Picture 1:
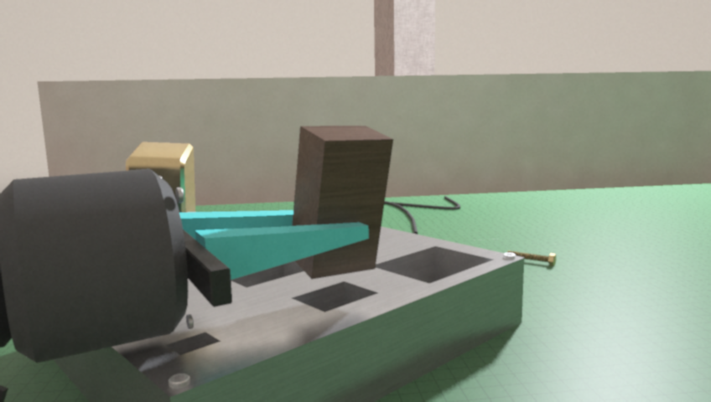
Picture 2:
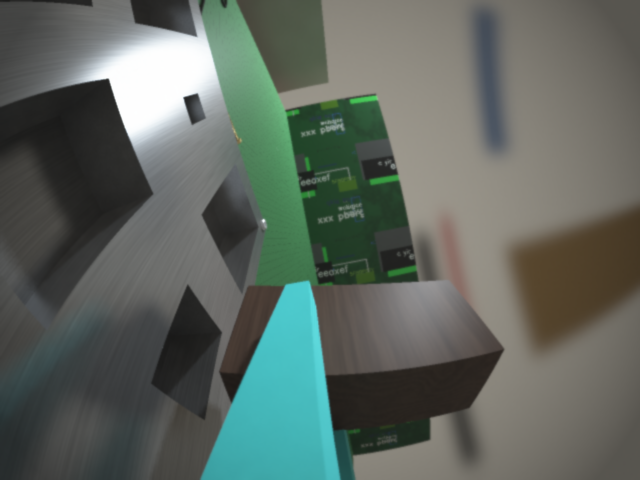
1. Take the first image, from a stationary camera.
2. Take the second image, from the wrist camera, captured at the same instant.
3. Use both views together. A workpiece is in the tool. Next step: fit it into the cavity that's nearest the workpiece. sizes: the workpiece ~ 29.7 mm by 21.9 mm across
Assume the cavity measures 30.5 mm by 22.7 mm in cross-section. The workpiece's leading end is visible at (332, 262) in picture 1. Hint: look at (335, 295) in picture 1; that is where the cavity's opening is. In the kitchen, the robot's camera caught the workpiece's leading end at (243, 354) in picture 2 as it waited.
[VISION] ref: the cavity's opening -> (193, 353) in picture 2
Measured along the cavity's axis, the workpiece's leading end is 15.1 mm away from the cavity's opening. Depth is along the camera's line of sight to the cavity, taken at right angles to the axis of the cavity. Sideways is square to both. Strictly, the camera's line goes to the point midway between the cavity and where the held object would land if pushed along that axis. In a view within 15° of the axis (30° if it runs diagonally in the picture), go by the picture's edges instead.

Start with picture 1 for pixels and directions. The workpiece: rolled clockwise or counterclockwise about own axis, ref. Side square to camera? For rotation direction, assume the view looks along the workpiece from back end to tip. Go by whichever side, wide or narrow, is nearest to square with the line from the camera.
Counterclockwise
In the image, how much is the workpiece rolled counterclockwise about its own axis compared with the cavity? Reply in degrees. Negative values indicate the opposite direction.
-13
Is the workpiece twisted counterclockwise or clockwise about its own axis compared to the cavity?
Clockwise
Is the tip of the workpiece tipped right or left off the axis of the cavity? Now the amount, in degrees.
7° left
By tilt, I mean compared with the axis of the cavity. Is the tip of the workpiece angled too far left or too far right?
Too far left
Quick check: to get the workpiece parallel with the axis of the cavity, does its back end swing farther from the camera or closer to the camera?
Farther
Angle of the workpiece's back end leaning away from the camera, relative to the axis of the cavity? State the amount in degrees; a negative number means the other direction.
-10
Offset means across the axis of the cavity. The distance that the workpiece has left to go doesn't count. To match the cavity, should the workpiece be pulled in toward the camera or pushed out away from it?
Pushed out
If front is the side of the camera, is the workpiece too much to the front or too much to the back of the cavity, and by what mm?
Too much to the front, 0.9 mm.
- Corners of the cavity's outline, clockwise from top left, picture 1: (290, 298), (344, 281), (378, 293), (324, 312)
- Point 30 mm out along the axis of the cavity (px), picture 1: (333, 227)
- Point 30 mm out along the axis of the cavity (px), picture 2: (302, 344)
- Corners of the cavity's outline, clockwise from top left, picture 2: (187, 283), (222, 332), (204, 420), (150, 383)
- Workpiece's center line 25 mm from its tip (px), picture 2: (346, 355)
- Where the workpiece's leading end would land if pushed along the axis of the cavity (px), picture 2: (192, 357)
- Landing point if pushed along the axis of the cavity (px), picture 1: (333, 296)
